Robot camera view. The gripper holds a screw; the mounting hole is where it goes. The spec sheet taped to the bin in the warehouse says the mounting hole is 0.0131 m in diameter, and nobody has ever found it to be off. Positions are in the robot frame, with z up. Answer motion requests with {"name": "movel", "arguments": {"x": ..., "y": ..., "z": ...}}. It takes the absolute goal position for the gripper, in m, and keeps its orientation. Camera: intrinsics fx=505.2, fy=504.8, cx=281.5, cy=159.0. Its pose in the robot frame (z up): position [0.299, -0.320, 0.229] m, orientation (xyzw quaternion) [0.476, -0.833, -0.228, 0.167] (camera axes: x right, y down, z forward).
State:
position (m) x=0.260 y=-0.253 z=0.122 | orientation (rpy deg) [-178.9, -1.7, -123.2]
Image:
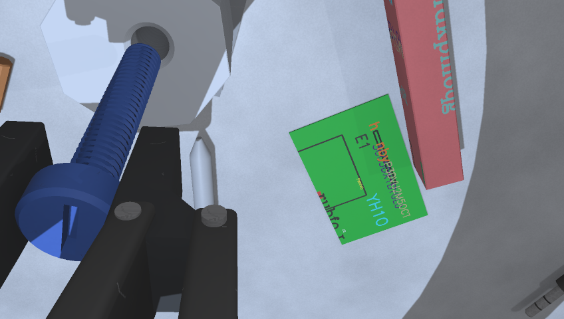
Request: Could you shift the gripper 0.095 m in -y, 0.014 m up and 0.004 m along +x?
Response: {"name": "movel", "arguments": {"x": 0.264, "y": -0.348, "z": 0.136}}
